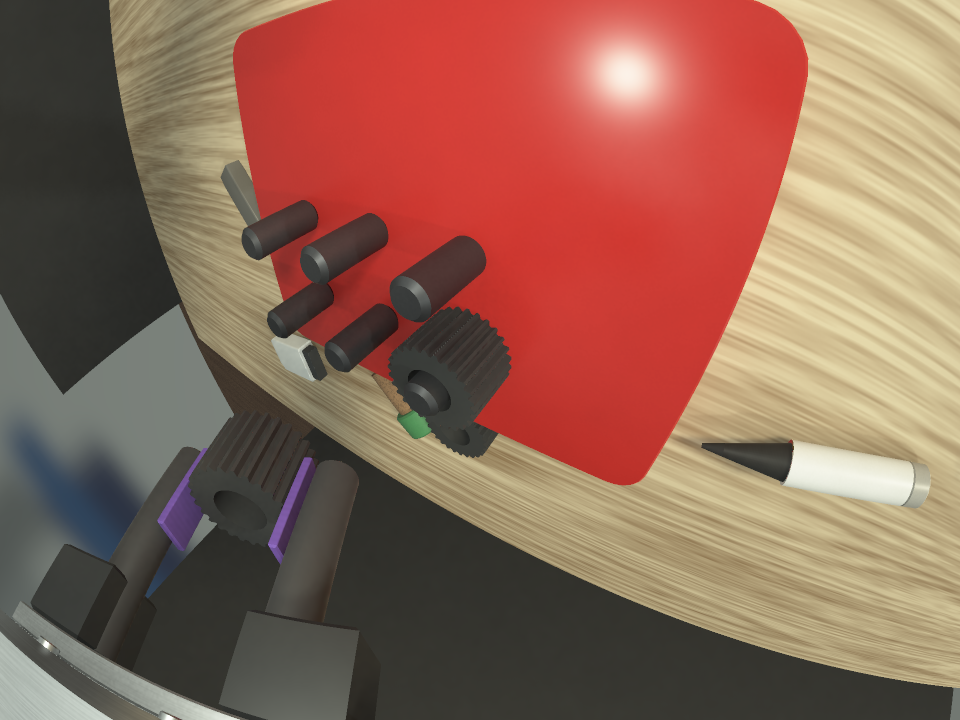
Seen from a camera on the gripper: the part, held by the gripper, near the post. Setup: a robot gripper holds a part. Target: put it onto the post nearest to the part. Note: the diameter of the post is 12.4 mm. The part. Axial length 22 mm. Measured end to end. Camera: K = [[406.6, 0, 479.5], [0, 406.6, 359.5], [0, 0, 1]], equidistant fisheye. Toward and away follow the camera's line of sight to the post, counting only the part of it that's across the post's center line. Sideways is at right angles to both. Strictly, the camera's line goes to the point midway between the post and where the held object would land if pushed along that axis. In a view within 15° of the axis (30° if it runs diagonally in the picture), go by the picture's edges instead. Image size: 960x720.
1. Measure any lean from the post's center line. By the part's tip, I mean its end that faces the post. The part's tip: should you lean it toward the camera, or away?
toward

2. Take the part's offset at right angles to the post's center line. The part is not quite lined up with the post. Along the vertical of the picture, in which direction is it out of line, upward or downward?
Downward

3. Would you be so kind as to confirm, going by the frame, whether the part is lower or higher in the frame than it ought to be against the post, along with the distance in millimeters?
Lower, 8 mm

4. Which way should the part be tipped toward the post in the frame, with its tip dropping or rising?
dropping

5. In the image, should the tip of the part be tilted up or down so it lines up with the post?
down
